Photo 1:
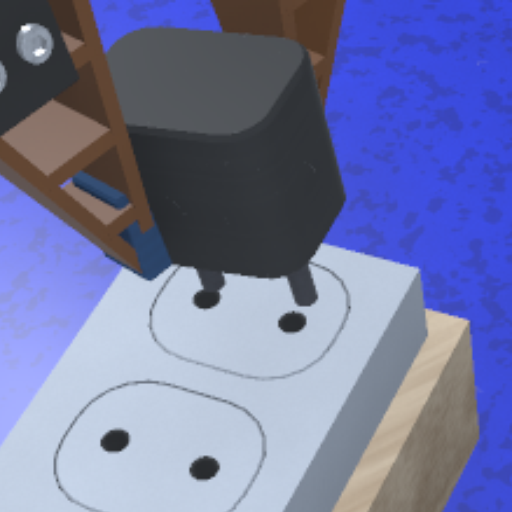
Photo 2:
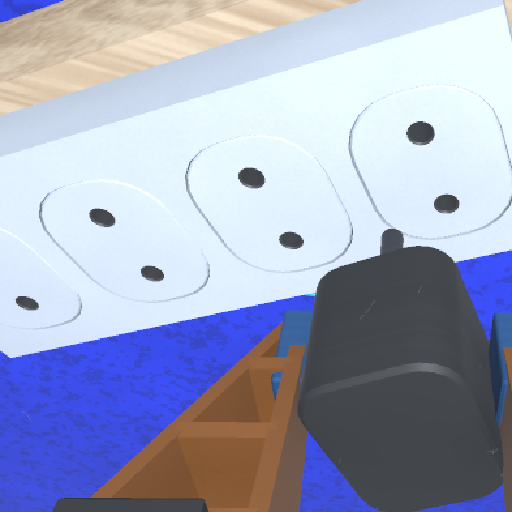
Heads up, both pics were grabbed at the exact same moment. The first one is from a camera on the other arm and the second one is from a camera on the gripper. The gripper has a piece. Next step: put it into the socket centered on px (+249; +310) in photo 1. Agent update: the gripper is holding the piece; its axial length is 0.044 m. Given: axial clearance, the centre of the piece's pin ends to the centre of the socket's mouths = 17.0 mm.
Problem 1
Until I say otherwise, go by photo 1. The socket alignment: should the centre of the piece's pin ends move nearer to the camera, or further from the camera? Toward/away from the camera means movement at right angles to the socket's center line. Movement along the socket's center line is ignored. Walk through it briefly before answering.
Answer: Photo 1: tip at (260, 293), socket at (249, 310)
Photo 2: tip at (409, 270), socket at (434, 170)
Let g be the gap along the axis, d the offset away from photo 1's camera, and s the offset to the right in photo 1
s ≈ 2.9 mm
In photo 1 it looks 2.4 mm out along the axis: 0.7 g + 0.71 d = 2.4
In photo 2 it looks 20.1 mm out along the axis: 0.61 g - 0.63 d + 0.47 s = 20.1
Solving: g = 16.9 mm, d = -13.3 mm
Final answer: Further
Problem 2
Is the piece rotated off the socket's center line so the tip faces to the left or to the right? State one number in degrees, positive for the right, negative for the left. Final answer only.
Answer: 3
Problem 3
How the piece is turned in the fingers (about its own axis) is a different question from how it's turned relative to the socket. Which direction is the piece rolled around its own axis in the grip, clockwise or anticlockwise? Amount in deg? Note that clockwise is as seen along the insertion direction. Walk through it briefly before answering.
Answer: Across its tip, its midline runs from (205, 284) to (317, 301)
Square in the fingers, that would run from (218, 269) to (304, 317)
So it's rolled about 21° anticlockwise
Final answer: 21° anticlockwise
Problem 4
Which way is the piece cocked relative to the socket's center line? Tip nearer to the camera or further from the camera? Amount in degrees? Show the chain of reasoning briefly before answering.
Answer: If it were straight, the piece would be seen about 45° from end-on
It's seen about 51° from end-on
Its back end leans 51 - 45 = 6° further from the camera, so its tip points nearer to the camera
Final answer: 6° nearer
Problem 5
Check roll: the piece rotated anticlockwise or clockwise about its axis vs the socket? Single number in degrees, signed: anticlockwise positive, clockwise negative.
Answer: 2
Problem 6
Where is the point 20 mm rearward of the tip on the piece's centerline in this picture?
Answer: (229, 203)
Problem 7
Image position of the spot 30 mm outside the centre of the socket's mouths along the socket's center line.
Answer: (216, 192)
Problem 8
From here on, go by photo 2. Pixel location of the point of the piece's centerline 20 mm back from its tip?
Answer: (408, 340)
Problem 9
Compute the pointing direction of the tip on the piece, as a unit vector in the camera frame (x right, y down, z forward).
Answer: [-0.01, -0.68, 0.74]
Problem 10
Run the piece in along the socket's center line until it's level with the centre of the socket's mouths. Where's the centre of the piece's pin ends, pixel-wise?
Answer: (410, 215)
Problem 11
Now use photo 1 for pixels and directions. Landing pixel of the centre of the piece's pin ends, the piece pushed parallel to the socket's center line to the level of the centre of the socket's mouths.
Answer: (276, 355)
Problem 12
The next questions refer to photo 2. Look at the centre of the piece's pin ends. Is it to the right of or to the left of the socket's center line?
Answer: Left
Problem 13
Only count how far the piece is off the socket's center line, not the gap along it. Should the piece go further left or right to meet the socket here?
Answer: right
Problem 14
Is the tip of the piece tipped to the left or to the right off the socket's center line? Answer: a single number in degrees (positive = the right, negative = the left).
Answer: -1
